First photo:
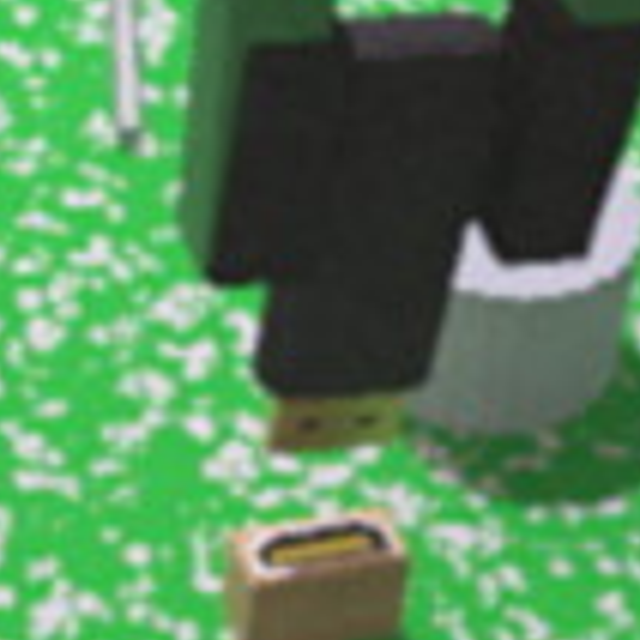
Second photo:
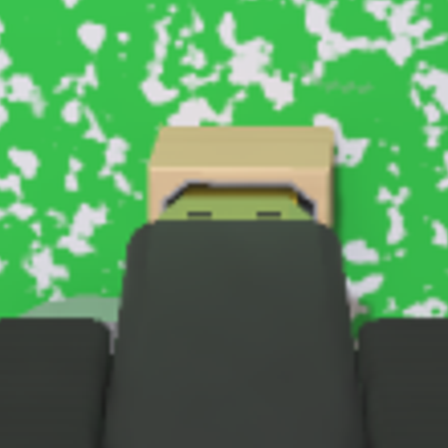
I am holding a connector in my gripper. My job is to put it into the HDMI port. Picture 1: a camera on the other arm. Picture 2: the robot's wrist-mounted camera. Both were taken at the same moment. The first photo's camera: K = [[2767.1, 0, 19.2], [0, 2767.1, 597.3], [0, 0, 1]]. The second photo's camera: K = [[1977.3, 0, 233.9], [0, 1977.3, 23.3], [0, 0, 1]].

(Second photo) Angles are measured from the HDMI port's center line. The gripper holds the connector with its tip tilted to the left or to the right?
The tip is tilted to the left.

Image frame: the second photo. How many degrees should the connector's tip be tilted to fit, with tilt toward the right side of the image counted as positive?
5°

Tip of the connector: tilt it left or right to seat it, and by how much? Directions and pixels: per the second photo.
Right by 5°

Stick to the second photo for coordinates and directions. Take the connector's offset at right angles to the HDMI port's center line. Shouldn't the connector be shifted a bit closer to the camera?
No

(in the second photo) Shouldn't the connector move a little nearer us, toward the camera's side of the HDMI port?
No
